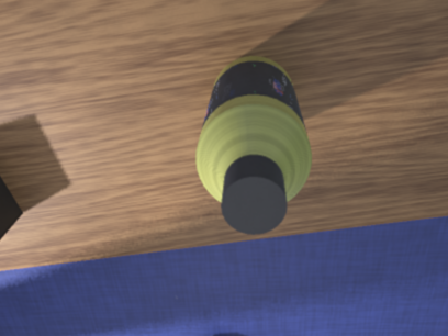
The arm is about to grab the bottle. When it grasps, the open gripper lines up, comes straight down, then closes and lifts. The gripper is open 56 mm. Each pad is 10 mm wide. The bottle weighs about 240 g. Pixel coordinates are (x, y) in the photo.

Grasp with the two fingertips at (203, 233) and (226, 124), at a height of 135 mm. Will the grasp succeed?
No.
